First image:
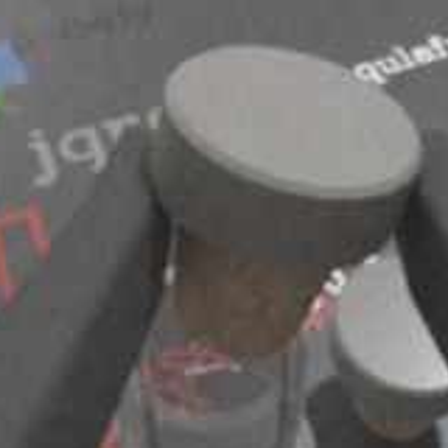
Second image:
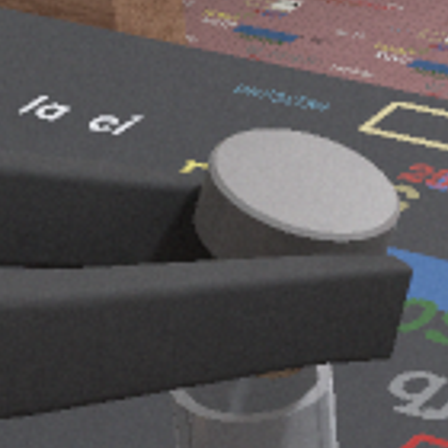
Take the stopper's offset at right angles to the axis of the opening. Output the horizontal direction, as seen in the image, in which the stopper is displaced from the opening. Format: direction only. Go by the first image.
right
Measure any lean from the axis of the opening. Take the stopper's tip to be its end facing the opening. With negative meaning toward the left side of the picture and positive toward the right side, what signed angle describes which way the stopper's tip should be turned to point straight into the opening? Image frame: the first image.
+14°
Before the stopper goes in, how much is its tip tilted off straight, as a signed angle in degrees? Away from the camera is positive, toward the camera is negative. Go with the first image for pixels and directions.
-13°
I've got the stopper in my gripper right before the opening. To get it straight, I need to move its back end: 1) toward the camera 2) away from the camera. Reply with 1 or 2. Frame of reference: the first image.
1
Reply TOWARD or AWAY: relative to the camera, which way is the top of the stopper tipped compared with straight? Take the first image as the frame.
AWAY
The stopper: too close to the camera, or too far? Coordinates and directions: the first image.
Too close
